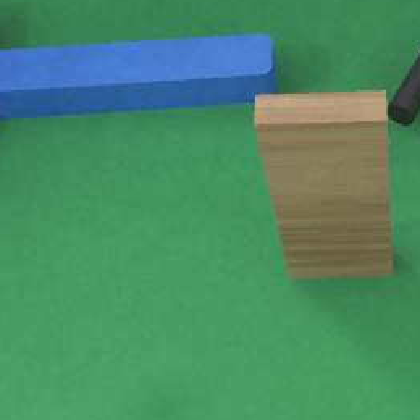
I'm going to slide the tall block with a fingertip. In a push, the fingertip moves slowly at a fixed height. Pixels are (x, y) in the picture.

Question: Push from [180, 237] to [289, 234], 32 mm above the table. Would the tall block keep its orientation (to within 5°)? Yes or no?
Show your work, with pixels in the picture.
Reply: In the picture, it goes mostly right.
The center of mass is at [332, 195]. Projected to the push's height, it's at [337, 232].
The push's line passes through the center of mass.
Pushing right, through the center of mass, slides it with almost no turn.
Answer: Yes
